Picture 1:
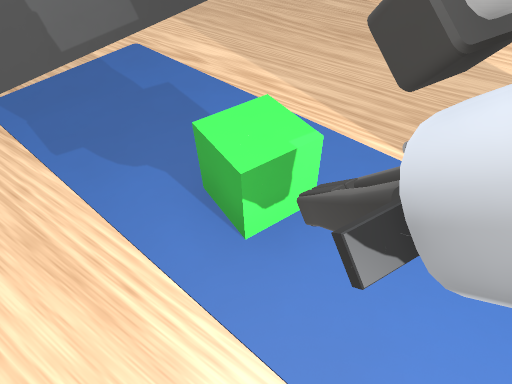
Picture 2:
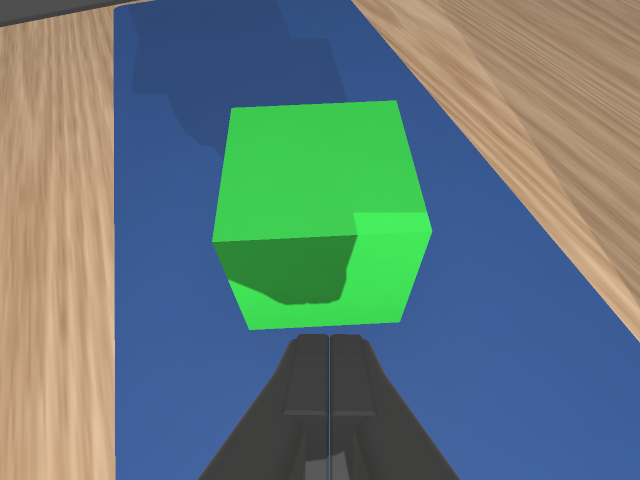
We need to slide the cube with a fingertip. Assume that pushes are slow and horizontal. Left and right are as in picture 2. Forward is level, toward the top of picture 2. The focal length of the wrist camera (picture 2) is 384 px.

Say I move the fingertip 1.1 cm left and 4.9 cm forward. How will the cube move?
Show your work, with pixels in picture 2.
The push goes from [329, 369] to [297, 229].
In picture 2, it goes mostly up.
The center of mass is at [319, 220]. Projected to the push's height, it's at [318, 195].
The push's line passes left of the center of mass.
Pushing up, left of the center of mass, turns it clockwise.
Answer: It slides, and turns clockwise by about 5° (seen from above).

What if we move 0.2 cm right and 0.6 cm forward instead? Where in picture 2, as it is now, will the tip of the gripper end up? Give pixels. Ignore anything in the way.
[337, 349]

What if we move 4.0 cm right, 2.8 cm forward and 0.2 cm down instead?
[451, 283]

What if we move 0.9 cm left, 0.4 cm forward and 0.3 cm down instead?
[298, 359]
